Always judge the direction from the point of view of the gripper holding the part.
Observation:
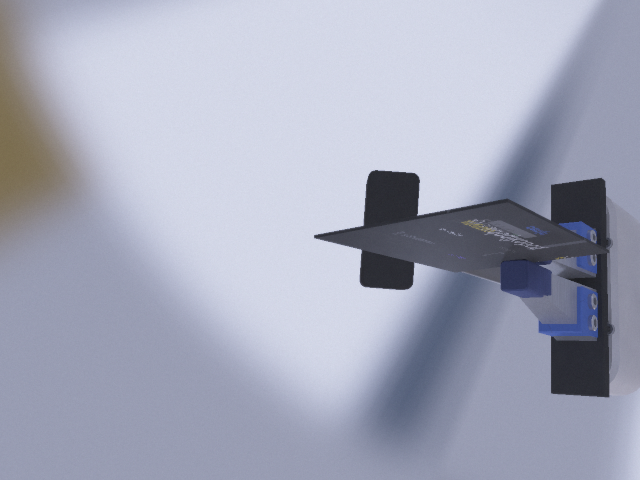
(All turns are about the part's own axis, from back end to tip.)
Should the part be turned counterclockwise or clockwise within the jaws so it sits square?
Counterclockwise
